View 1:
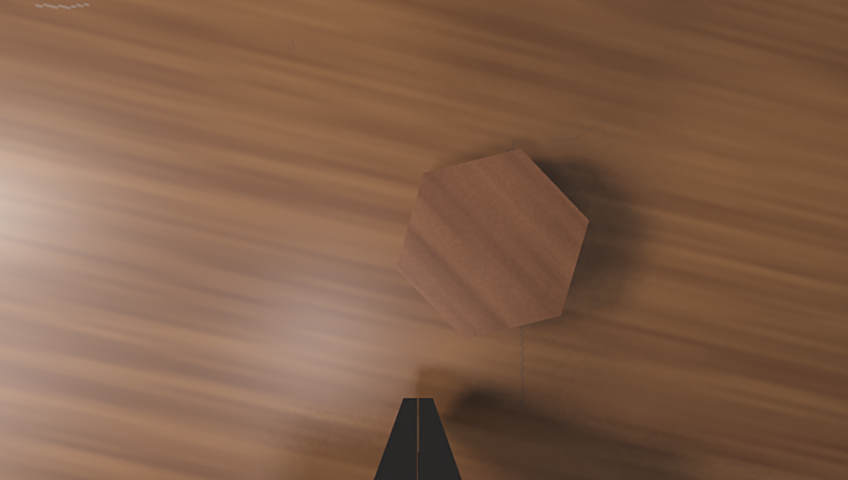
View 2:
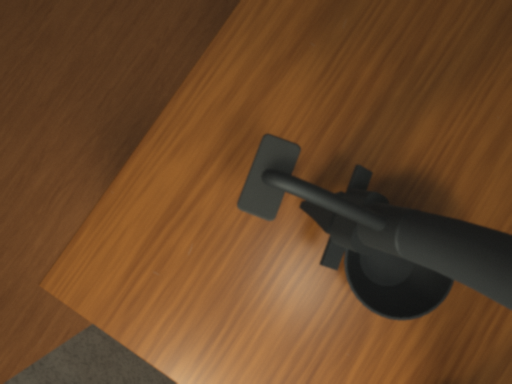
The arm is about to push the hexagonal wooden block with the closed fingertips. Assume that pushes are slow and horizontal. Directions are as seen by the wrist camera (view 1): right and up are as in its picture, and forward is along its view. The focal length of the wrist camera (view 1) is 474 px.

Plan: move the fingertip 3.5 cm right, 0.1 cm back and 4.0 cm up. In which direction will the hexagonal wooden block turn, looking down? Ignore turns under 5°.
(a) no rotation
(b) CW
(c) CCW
c
